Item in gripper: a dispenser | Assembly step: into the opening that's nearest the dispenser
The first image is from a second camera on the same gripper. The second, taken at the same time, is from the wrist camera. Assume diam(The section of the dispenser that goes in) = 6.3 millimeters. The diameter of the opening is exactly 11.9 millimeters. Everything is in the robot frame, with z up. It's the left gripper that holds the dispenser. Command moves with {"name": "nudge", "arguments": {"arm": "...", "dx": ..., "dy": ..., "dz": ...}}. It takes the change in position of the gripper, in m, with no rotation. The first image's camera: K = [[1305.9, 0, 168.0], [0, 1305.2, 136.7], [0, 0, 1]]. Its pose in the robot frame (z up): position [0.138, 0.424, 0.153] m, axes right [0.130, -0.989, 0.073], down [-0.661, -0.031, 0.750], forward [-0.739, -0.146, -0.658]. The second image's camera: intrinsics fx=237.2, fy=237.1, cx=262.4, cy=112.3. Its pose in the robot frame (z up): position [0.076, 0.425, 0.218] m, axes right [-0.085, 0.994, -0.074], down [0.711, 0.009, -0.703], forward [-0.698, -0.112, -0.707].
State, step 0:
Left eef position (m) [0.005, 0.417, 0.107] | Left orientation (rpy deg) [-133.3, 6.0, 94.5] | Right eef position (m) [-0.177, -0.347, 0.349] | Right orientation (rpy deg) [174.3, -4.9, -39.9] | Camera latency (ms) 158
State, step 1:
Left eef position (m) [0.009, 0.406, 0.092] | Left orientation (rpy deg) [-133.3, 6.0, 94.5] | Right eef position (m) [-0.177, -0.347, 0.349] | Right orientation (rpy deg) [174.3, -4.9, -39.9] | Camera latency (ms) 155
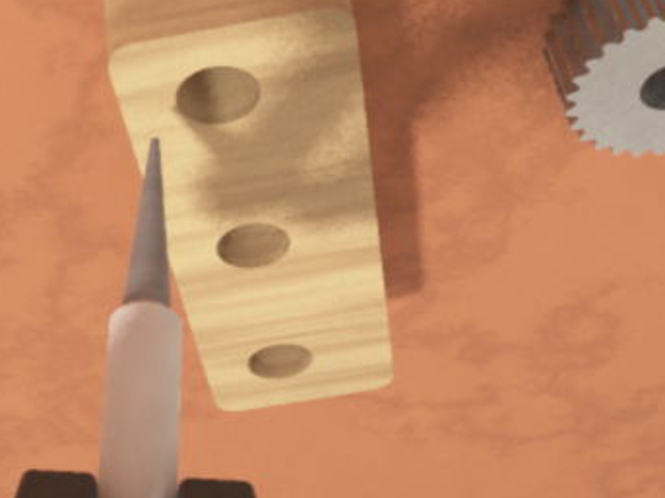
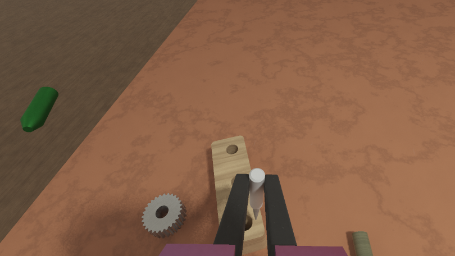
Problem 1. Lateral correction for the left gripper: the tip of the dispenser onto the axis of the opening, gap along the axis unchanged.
{"name": "nudge", "arguments": {"arm": "left", "dx": 0.000, "dy": -0.009, "dz": 0.000}}

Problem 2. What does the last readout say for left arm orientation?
[-133.3, 6.0, 94.5]
